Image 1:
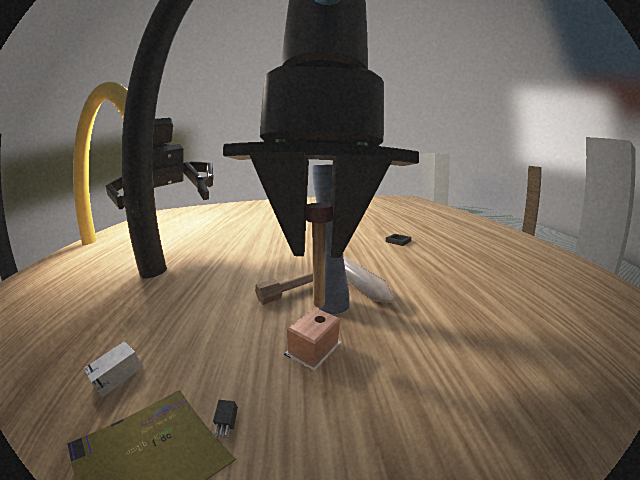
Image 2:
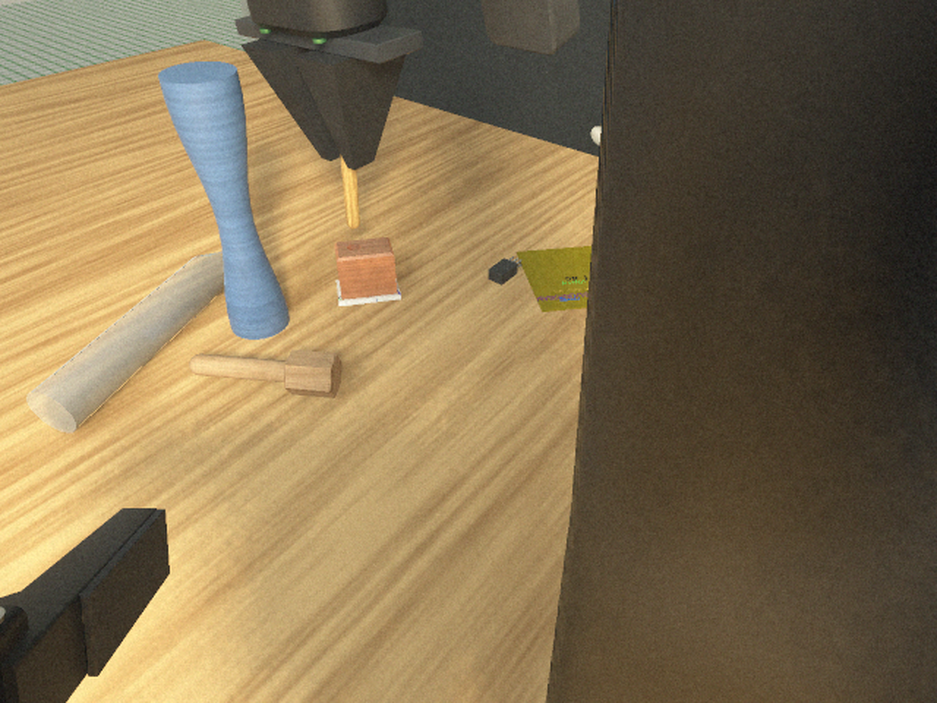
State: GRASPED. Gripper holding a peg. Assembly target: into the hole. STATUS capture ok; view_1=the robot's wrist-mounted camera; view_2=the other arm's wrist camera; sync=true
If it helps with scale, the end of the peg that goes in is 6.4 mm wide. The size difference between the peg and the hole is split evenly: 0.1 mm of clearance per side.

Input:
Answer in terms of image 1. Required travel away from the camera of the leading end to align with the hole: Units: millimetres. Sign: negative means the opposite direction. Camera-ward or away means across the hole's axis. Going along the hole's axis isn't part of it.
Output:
0.5
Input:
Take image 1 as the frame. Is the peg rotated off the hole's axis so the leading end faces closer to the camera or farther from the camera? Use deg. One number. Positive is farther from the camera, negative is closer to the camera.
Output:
1
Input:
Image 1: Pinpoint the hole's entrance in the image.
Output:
[320, 319]
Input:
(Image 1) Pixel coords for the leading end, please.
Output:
[319, 306]
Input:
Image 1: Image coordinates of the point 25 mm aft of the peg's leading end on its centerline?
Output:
[318, 267]
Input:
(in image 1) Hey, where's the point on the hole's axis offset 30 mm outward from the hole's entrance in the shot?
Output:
[322, 275]
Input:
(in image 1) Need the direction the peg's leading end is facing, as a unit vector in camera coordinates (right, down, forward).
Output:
[0.00, 0.94, 0.35]
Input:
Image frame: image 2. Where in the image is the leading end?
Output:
[353, 228]
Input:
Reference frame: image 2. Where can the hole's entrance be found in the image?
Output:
[353, 247]
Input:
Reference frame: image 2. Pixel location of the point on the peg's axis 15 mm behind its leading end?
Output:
[351, 197]
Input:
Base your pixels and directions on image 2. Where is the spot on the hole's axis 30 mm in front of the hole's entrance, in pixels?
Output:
[346, 185]
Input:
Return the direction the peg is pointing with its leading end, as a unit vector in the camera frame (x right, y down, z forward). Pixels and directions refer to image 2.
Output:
[-0.03, 0.80, 0.60]
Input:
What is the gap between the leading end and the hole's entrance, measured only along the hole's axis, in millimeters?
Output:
9.9
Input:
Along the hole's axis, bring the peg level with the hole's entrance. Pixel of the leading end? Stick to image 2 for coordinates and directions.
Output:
[356, 247]
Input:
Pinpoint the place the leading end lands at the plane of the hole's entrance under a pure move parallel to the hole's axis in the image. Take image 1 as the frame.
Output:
[318, 319]
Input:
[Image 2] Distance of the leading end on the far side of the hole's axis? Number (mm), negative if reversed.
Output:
-0.5
